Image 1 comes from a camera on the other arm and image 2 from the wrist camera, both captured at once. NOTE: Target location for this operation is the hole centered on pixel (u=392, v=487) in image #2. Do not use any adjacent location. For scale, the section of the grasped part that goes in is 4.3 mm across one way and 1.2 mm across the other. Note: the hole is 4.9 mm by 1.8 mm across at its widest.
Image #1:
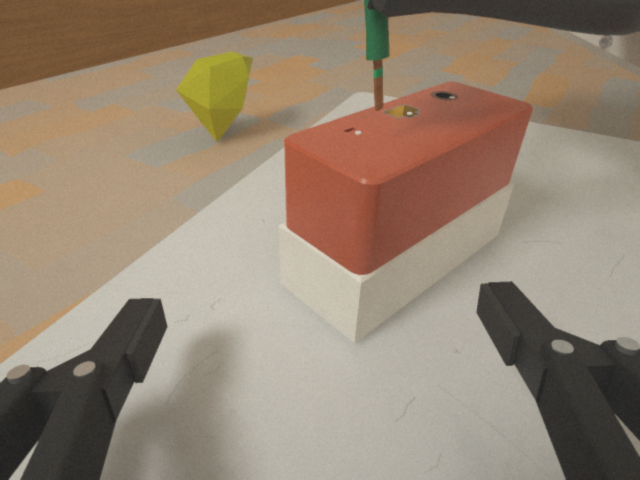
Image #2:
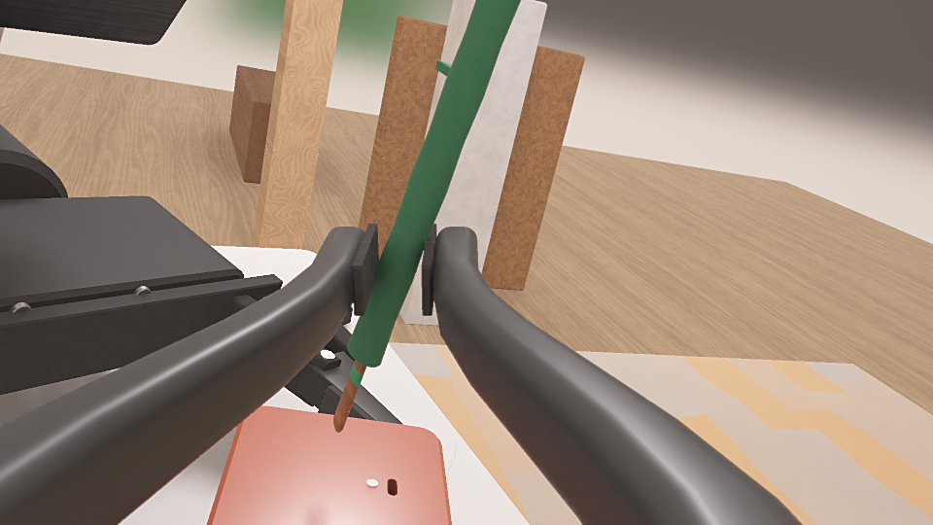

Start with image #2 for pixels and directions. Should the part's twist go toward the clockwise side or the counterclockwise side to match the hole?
clockwise
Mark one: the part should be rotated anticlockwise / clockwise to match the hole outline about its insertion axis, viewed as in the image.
clockwise
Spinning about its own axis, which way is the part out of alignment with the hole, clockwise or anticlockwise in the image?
It's out anticlockwise.
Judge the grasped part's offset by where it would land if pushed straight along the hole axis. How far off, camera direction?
0.7 mm too close to the camera.
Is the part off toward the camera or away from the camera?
toward the camera
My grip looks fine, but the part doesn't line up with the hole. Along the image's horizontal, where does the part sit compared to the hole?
To the left of it.
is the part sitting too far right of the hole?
no
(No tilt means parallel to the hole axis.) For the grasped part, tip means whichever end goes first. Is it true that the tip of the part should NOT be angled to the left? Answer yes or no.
yes
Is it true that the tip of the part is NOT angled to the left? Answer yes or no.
no
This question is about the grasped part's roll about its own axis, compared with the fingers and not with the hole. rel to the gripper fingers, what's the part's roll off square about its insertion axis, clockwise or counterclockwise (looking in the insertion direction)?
counterclockwise
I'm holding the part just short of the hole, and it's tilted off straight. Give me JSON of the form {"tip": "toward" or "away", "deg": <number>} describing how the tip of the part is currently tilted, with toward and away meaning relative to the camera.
{"tip": "toward", "deg": 2}
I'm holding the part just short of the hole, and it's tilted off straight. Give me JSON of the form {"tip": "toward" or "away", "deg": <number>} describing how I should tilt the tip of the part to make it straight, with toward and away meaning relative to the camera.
{"tip": "away", "deg": 2}
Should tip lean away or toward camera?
away
